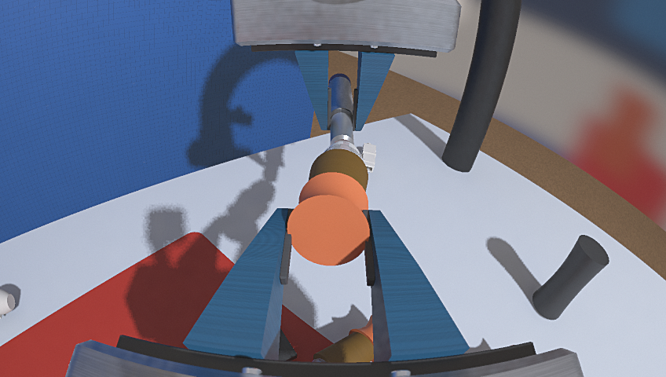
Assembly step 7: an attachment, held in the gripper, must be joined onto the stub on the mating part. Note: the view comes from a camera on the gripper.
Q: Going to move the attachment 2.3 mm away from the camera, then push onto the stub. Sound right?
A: Not yet. Tilt the attachment's rear end 3.9° right and 18.6° away from the camera, pivoting on its leading end. Then make that move, and guide it straight on.
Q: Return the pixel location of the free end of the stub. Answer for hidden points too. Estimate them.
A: x=342, y=146
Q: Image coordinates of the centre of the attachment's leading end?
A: x=342, y=156
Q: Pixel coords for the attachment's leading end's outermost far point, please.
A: x=343, y=172
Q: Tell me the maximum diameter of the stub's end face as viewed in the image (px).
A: 18 px
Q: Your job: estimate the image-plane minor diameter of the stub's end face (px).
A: 15 px
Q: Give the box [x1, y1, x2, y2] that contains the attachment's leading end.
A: [326, 140, 359, 172]
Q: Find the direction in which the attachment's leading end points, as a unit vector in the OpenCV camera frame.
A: [0.09, -0.39, 0.92]
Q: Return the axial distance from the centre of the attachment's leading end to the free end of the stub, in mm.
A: 14.7 mm
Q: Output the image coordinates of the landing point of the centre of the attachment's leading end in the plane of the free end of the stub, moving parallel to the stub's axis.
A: x=342, y=143
